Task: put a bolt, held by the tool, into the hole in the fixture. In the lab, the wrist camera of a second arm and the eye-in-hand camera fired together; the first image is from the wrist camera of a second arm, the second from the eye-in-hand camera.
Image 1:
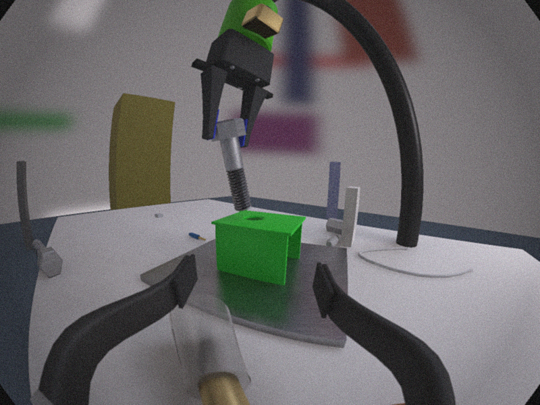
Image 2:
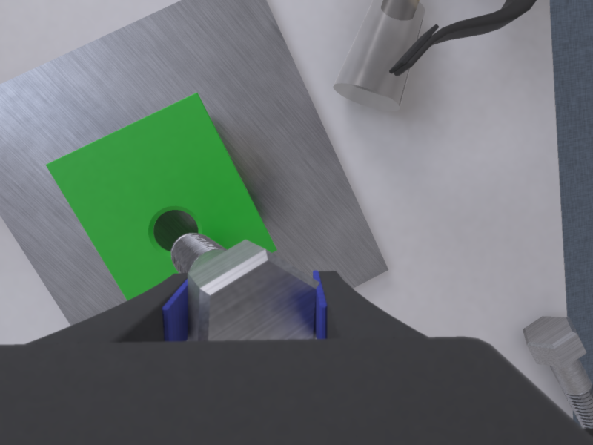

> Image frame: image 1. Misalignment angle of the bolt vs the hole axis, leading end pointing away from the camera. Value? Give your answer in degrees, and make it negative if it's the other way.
12
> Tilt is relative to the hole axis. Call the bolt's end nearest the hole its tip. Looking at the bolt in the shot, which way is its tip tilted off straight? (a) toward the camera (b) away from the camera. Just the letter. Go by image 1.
b
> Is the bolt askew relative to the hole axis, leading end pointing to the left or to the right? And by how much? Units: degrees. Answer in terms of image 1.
12° right
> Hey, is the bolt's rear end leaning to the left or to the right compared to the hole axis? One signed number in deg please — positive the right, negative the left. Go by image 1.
-12
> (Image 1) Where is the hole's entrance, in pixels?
[253, 217]
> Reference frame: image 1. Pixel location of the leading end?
[243, 208]
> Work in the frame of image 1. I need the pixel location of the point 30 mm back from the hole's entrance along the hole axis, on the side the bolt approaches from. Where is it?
[254, 191]
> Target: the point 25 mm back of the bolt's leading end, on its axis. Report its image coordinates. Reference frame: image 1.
[238, 186]
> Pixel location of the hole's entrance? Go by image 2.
[175, 232]
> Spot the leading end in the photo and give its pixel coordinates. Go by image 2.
[192, 253]
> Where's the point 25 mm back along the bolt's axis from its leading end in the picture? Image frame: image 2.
[203, 264]
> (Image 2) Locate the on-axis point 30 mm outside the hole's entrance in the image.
[163, 244]
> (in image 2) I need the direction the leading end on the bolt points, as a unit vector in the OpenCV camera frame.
[-0.41, -0.11, 0.91]
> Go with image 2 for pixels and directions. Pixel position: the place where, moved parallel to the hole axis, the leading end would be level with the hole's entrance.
[195, 248]
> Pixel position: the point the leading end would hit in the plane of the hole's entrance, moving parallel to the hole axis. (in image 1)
[243, 217]
